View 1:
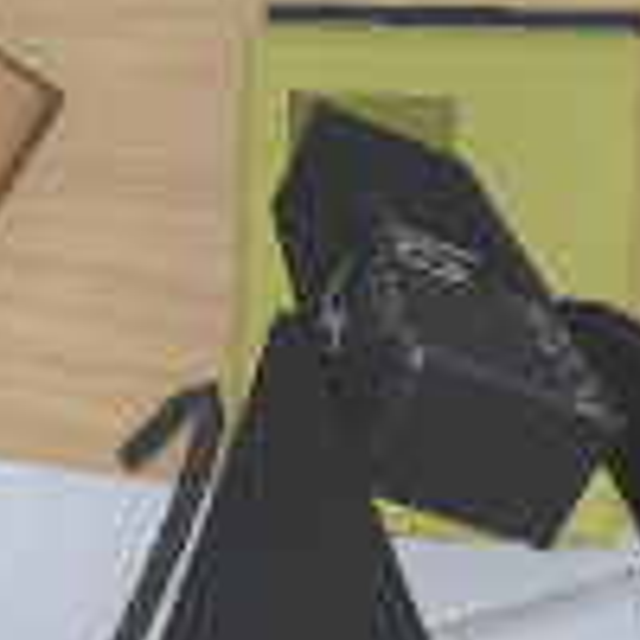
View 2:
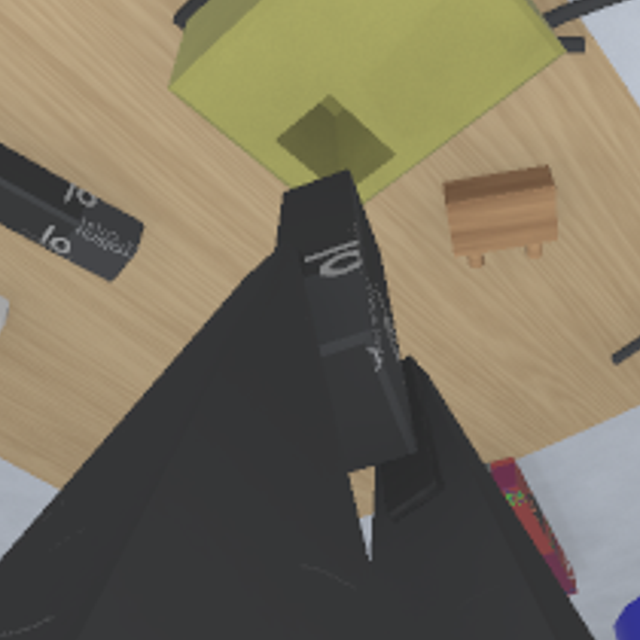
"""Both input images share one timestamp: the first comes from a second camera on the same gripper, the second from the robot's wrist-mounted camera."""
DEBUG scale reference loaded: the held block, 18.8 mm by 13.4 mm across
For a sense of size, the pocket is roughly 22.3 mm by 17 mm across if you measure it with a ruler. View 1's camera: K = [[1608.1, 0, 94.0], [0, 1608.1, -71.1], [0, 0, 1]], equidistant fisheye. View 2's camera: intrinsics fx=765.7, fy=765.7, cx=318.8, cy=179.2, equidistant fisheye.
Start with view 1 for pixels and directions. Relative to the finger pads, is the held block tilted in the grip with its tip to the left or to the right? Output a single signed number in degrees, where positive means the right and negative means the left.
0

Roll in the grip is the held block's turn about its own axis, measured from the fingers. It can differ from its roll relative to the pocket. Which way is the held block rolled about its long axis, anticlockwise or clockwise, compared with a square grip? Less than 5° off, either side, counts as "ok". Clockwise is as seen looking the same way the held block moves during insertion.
Clockwise

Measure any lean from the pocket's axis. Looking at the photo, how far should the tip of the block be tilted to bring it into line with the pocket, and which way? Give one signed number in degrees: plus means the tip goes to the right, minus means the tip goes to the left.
14°

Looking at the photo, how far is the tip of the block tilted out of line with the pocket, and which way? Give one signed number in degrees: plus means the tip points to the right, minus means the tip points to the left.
-14°

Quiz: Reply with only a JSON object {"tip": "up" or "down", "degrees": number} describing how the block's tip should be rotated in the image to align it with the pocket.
{"tip": "down", "degrees": 12}

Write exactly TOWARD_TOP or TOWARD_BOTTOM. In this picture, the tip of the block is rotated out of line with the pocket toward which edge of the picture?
TOWARD_TOP

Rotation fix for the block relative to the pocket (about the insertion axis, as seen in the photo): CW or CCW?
CCW

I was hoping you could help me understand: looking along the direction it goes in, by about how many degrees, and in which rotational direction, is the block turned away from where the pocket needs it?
23° clockwise

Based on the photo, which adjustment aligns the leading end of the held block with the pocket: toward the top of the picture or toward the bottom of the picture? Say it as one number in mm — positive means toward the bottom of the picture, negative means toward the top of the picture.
1

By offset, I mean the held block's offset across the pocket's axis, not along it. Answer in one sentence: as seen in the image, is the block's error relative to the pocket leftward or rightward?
Its error is rightward.

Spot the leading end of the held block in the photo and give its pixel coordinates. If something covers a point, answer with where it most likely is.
(366, 180)

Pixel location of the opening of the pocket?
(371, 157)

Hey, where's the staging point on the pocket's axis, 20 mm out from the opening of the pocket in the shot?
(354, 176)

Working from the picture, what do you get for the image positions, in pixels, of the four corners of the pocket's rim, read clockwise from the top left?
(289, 90), (457, 96), (452, 224), (285, 217)

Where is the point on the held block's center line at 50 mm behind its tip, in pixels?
(452, 371)

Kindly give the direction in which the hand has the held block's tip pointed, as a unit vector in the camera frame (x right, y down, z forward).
[0.01, -0.18, 0.98]

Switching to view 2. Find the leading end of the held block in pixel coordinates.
(332, 221)

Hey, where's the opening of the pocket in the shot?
(336, 147)

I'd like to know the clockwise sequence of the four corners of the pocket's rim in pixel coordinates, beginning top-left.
(274, 140), (329, 93), (396, 154), (341, 196)

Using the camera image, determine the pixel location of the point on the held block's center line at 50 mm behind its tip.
(338, 350)

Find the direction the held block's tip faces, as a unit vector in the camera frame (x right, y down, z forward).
[0.00, -0.30, 0.95]

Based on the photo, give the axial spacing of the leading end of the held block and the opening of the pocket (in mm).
28 mm

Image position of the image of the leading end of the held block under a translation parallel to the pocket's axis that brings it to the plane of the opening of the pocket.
(327, 143)

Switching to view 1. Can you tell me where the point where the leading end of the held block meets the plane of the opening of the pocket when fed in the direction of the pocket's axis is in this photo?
(387, 154)

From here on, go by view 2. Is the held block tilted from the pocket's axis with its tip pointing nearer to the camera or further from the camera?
Further

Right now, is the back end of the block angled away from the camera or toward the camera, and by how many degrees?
Toward the camera, 19 degrees
